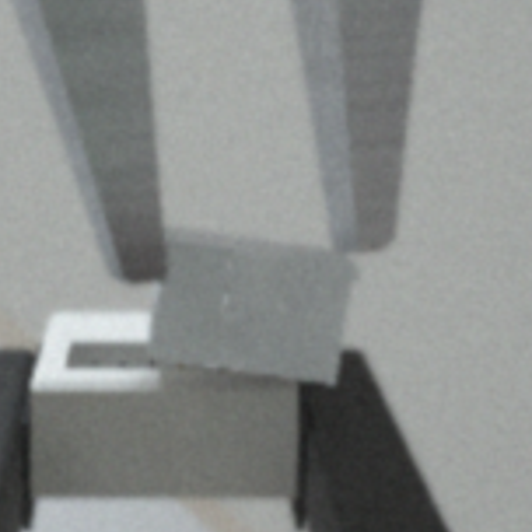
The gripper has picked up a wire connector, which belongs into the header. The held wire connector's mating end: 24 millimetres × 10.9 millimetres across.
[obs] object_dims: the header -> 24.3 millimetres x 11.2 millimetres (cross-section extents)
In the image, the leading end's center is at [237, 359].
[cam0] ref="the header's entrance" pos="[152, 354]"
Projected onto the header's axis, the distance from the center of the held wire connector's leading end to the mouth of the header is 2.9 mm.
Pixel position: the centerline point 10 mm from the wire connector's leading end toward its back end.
[248, 285]
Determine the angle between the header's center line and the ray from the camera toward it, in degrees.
70
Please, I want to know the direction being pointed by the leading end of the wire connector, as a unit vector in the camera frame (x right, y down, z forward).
[-0.14, 0.99, 0.05]
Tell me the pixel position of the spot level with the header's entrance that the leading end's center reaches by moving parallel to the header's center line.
[237, 380]
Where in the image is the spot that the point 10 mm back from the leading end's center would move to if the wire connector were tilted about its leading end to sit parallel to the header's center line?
[238, 286]
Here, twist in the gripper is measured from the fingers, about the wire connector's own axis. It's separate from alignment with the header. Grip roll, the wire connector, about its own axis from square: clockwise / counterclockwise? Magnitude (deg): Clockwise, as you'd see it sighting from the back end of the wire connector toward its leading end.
18° clockwise
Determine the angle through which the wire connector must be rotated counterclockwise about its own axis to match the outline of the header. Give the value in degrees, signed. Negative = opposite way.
0
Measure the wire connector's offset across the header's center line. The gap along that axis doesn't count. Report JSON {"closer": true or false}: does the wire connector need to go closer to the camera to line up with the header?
{"closer": false}
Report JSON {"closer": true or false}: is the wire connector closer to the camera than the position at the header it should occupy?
{"closer": true}
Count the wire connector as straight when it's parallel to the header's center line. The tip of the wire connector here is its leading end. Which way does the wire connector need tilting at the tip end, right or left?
Right
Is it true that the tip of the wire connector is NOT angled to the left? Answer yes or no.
no
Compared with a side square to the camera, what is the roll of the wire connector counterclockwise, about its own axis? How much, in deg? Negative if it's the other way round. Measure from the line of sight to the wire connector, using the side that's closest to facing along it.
8
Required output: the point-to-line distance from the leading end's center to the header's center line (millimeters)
15
